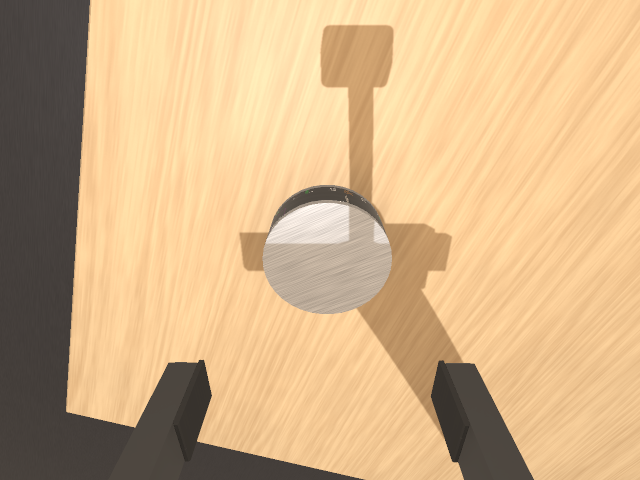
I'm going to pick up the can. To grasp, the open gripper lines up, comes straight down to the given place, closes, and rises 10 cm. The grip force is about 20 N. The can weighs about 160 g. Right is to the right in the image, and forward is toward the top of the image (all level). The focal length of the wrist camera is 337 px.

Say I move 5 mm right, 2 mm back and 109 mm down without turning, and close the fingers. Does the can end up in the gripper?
Yes.
